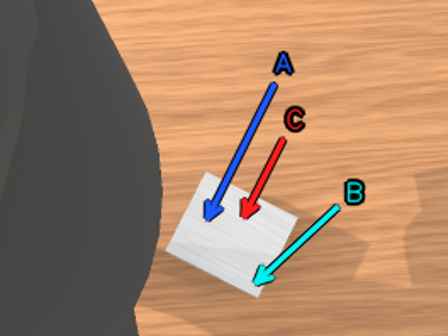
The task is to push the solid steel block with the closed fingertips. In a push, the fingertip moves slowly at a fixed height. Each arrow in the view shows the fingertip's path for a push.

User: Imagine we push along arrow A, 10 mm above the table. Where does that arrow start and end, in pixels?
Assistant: From [274, 85] to [207, 217]

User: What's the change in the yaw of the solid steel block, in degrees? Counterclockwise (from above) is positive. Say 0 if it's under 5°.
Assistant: 40
